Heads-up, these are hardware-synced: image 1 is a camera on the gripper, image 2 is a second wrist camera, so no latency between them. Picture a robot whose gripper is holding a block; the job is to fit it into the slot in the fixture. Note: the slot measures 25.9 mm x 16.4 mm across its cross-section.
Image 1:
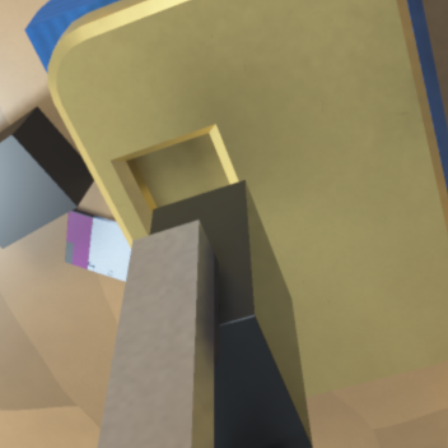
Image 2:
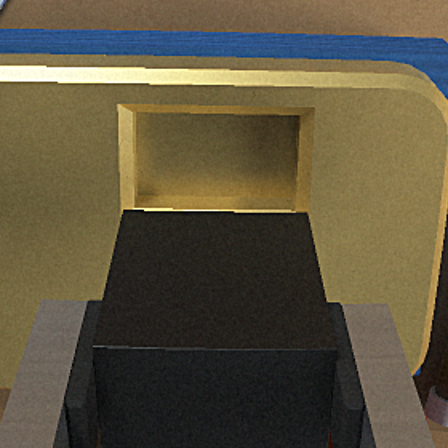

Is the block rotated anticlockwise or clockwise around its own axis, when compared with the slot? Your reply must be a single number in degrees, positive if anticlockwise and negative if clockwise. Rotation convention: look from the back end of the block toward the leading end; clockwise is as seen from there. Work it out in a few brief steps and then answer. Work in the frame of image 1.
Across its leading end, its midline runs from x=182, y=268 to x=269, y=242
Matched to the slot, that would run from x=182, y=268 to x=269, y=242
So it's rolled about 0°
Answer: 0
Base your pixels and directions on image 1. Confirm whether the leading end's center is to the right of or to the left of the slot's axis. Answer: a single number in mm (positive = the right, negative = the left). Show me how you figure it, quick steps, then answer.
Leading end at x=225, y=255, slot at x=192, y=209
Gap along the axis ≈ 18.1 mm
Pushed straight in, it lands at x=224, y=199
Its miss has a component of 31.6 px to the right
Scale that way ≈ 5.31 px/mm
Offset = 31.6 / 5.31 = 6.0 mm
Answer: 6.0
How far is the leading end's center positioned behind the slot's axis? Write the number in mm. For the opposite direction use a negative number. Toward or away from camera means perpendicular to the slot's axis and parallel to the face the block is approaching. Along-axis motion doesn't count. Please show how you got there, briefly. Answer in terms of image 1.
Image 1: leading end at x=225, y=255, slot at x=192, y=209
Image 2: leading end at x=214, y=260, slot at x=215, y=167
Let g be the gap along the axis, d the offset away from image 1's camera, and s the offset to the right in image 1
s ≈ 5.9 mm
In image 1 it looks 7.3 mm out along the axis: 0.53 g + 0.85 d - 0.04 s = 7.3
In image 2 it looks 13.0 mm out along the axis: 0.39 g - 0.33 d + 0.86 s = 13.0
Solving: g = 18.2 mm, d = -2.5 mm
Answer: -2.5
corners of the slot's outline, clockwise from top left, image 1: x=124, y=166, x=209, y=137, x=255, y=250, x=177, y=273
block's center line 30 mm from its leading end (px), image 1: x=228, y=387
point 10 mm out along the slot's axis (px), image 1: x=191, y=239
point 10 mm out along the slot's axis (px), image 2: x=215, y=194
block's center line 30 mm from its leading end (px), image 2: x=214, y=393
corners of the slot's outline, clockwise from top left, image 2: x=131, y=116, x=301, y=119, x=296, y=216, x=133, y=213
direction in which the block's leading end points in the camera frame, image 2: [-0.08, -0.32, 0.94]
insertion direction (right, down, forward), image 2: [-0.08, -0.32, 0.94]
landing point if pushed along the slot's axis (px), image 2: x=215, y=205
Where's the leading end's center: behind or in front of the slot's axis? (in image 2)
behind
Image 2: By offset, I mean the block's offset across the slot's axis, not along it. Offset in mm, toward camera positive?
-6.4 mm
